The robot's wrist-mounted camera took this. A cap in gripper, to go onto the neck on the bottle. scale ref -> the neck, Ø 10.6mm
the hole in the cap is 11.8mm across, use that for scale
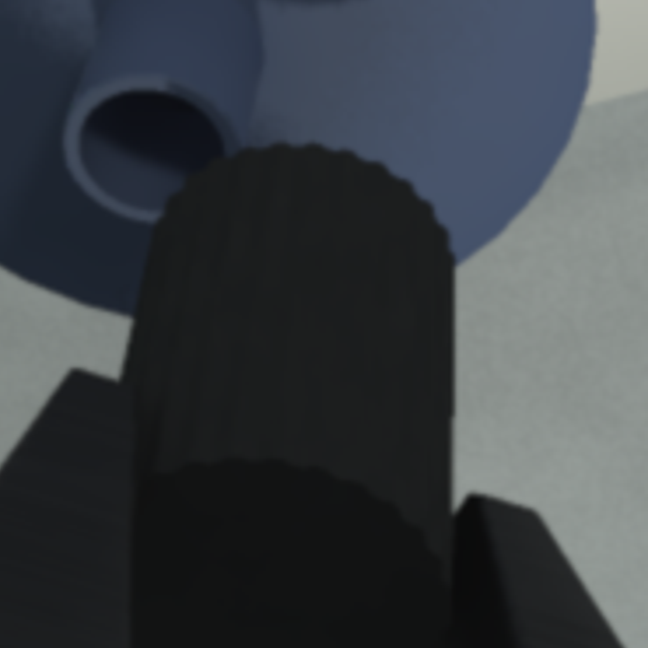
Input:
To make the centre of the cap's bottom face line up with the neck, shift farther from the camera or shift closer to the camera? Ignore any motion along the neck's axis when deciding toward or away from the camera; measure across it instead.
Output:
Farther

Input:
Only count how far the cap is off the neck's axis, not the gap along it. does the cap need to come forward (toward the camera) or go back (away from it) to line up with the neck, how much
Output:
back, 2.5 mm

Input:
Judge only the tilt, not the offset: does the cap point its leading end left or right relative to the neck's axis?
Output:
Left

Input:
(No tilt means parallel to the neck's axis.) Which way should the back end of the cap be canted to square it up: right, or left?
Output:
It should be canted left.

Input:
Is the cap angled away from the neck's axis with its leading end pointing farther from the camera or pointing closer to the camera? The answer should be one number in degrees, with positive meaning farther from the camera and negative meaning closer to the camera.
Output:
0
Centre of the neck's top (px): [151, 151]
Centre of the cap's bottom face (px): [302, 266]
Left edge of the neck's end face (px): [62, 131]
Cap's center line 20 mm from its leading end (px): [264, 585]
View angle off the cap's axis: 41 degrees
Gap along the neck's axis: 9.5 mm
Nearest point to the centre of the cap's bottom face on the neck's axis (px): [119, 262]
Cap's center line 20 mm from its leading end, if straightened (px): [252, 580]
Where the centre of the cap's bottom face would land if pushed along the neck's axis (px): [320, 154]
